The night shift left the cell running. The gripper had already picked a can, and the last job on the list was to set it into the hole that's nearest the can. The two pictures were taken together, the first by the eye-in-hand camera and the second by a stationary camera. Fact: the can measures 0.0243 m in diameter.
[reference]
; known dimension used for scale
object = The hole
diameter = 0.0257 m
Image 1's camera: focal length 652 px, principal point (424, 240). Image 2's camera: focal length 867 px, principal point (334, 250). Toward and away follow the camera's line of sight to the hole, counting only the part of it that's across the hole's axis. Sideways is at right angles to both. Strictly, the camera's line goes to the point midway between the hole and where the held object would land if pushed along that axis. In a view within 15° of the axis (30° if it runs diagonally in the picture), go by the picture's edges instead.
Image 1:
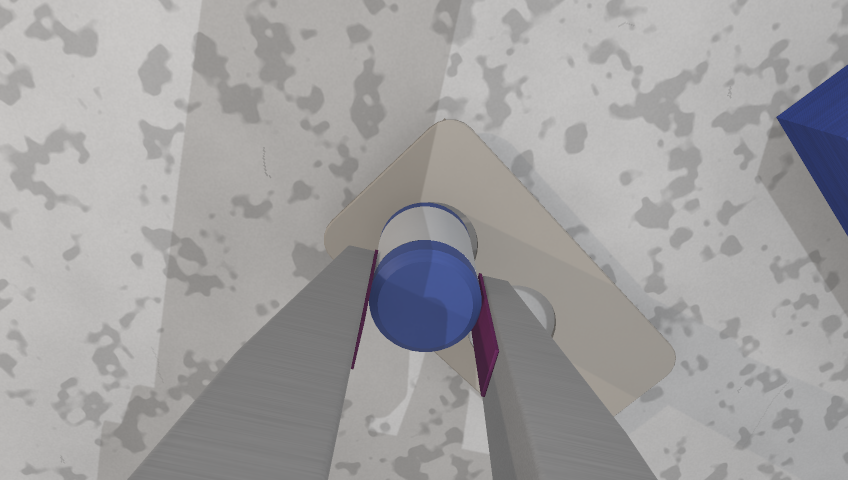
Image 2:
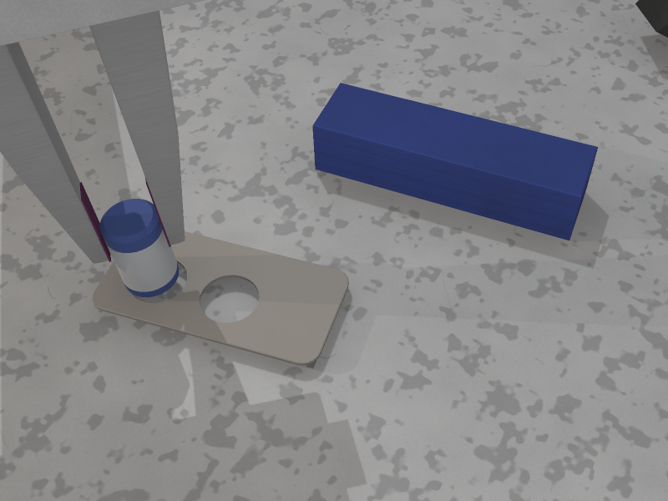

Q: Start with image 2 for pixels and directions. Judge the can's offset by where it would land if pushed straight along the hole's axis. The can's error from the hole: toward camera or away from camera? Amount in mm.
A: Away from camera, 1.2 mm.
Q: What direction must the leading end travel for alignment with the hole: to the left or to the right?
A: right
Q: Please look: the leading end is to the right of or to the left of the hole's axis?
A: left
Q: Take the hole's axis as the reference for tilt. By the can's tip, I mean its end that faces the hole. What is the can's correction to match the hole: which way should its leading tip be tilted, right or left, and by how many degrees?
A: Left, 3 degrees
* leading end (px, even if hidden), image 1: (424, 243)
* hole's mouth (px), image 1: (431, 247)
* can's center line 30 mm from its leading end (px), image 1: (425, 287)
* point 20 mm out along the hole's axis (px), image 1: (436, 276)
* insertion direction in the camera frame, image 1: [-0.06, -0.35, 0.94]
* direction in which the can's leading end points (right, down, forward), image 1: [0.00, -0.33, 0.94]
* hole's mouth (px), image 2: (157, 279)
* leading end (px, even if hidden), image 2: (152, 277)
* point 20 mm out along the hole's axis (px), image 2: (149, 250)
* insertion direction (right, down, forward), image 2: [0.03, 0.64, 0.76]
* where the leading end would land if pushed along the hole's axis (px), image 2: (153, 278)
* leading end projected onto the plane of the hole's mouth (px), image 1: (424, 242)
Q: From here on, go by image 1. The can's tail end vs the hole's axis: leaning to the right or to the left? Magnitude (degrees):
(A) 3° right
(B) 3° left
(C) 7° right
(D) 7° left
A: B
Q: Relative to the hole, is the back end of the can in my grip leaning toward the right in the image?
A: No
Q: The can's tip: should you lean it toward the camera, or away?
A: toward
